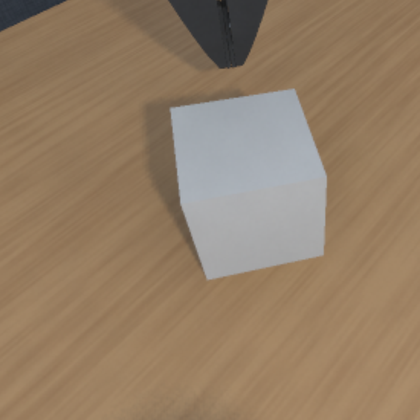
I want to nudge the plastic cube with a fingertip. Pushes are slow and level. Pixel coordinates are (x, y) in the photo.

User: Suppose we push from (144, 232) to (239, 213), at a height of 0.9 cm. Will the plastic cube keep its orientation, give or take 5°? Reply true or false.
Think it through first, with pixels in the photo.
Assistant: In the photo, it goes mostly right.
The center of mass is at (250, 185). Projected to the push's height, it's at (254, 209).
The push's line passes through the center of mass.
Pushing right, through the center of mass, slides it with almost no turn.
Answer: true
